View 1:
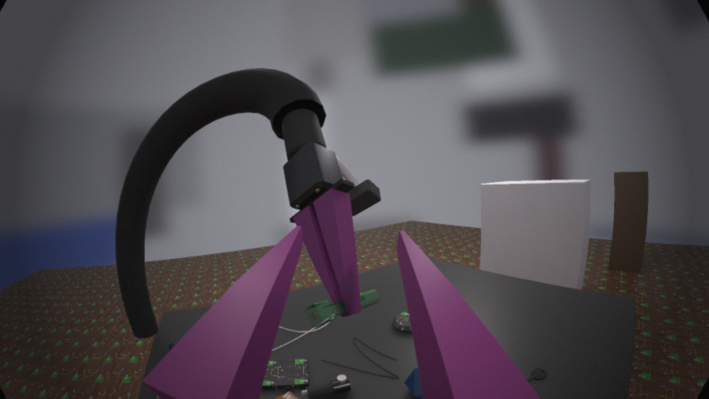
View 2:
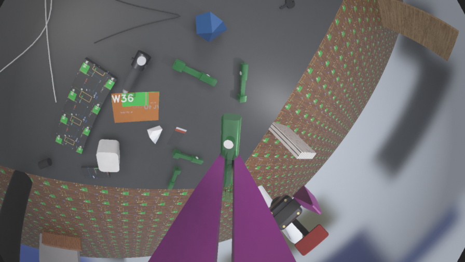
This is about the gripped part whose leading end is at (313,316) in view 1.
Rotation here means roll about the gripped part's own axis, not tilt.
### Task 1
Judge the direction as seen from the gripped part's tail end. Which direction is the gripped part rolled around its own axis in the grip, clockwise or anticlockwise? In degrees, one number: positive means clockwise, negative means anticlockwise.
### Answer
11

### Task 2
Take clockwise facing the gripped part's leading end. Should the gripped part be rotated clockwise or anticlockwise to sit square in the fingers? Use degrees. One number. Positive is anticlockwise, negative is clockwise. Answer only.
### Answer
-11

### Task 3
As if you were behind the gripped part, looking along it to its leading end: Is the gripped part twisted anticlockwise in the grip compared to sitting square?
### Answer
No
